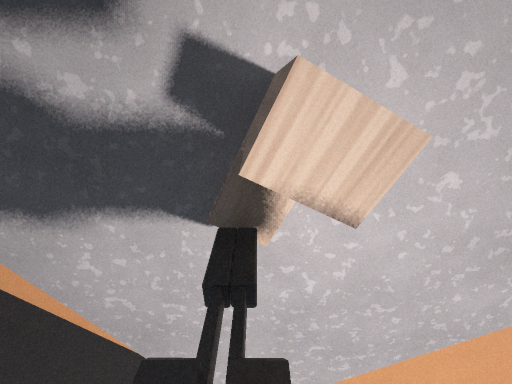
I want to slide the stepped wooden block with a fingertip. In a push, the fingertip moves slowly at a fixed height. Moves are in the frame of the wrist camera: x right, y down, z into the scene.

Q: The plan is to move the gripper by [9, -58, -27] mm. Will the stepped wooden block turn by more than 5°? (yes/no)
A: yes
